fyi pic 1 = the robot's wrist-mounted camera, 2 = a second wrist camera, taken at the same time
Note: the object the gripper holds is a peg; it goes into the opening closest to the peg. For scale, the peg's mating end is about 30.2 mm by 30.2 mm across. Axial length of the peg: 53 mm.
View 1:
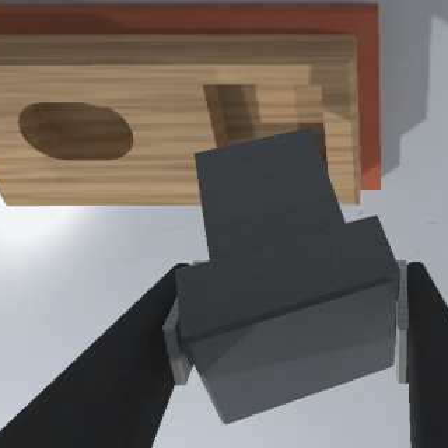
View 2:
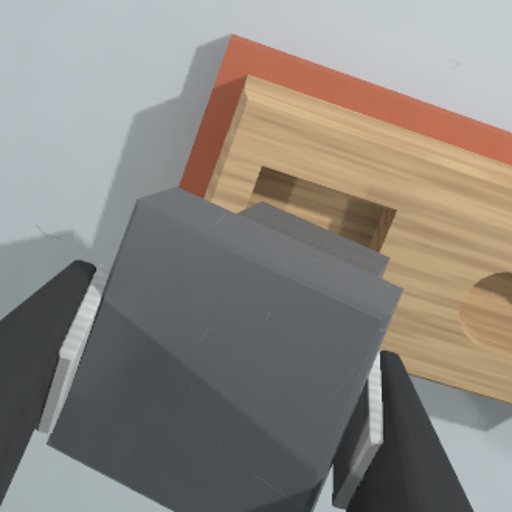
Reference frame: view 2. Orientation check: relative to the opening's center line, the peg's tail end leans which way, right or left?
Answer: Left
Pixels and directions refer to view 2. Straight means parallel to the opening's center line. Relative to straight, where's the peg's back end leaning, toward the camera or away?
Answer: It's leaning toward the camera.
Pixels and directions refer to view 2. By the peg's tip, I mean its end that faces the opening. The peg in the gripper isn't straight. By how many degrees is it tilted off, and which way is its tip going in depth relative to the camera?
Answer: 14°, tip away from the camera
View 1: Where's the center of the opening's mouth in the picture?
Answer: (269, 131)
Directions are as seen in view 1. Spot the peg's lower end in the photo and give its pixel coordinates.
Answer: (261, 177)
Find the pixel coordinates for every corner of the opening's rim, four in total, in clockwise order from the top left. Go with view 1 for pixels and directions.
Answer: (202, 85), (320, 84), (328, 173), (222, 173)
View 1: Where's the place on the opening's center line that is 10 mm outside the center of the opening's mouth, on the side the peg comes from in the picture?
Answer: (263, 152)
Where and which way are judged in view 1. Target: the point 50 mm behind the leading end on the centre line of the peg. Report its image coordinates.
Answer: (303, 344)
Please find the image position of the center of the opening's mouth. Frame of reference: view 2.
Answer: (306, 250)
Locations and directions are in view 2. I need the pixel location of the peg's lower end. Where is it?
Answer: (300, 292)
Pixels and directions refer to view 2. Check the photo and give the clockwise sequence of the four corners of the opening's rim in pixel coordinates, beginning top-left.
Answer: (262, 165), (397, 210), (347, 330), (215, 291)
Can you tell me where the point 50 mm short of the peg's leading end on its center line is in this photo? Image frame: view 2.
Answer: (215, 377)
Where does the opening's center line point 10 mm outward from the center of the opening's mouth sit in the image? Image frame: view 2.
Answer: (306, 270)
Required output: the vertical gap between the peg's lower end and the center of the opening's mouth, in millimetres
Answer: 21.2 mm
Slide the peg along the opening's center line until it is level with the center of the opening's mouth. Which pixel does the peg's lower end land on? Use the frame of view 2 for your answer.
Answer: (299, 249)
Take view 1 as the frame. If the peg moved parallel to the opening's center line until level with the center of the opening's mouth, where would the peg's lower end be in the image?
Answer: (274, 131)
